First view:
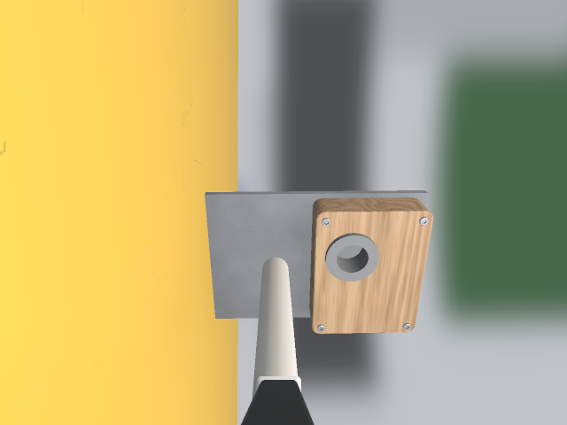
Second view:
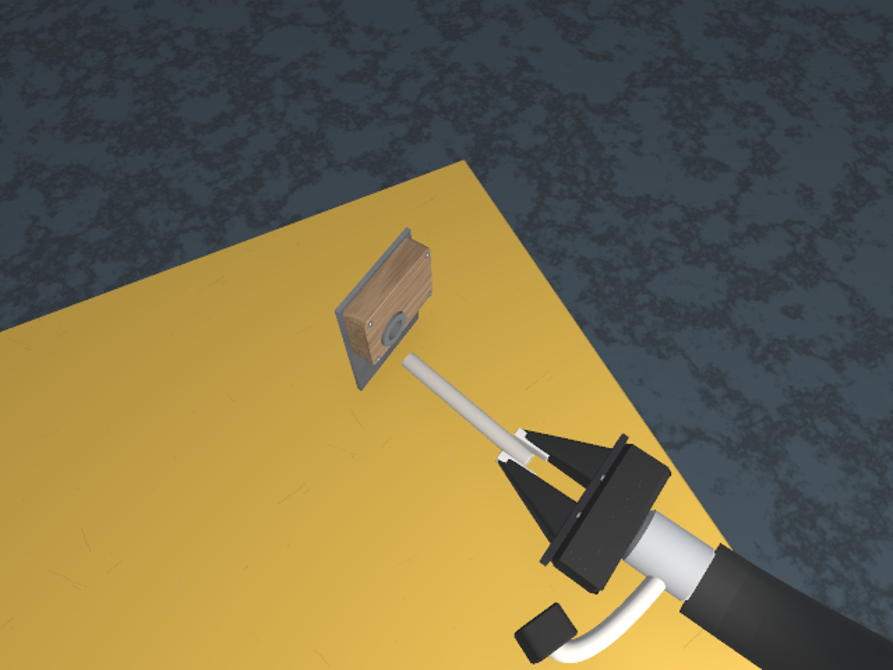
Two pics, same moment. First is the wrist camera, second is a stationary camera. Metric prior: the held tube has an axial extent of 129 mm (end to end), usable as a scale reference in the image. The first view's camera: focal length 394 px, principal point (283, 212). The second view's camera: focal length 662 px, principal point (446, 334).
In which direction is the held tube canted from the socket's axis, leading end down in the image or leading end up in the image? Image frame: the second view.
Up
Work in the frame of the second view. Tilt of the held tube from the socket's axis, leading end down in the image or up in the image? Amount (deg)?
Up, 9.1°
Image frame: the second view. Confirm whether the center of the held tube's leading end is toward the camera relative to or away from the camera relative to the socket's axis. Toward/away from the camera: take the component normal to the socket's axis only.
Away
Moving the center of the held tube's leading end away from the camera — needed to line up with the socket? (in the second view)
No
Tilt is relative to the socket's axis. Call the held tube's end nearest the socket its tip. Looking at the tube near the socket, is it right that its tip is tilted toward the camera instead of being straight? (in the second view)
No
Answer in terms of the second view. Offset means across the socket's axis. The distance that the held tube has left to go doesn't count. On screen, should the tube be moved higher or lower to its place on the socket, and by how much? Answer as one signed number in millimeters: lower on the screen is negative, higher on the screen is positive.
+15.3 mm
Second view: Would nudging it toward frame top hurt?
No
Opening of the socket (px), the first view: (352, 259)
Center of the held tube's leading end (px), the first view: (275, 269)
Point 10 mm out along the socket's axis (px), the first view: (356, 268)
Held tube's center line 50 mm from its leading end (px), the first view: (275, 315)
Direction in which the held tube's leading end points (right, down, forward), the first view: [-0.02, -0.25, 0.97]
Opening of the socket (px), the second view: (395, 330)
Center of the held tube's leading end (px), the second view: (408, 359)
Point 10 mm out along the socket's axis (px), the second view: (406, 336)
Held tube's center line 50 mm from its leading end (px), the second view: (452, 396)
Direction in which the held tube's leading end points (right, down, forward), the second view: [-0.73, -0.59, 0.34]
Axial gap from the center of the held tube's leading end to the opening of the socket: 7.6 mm
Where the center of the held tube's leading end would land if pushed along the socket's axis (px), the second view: (400, 355)
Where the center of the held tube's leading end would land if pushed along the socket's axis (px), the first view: (275, 262)
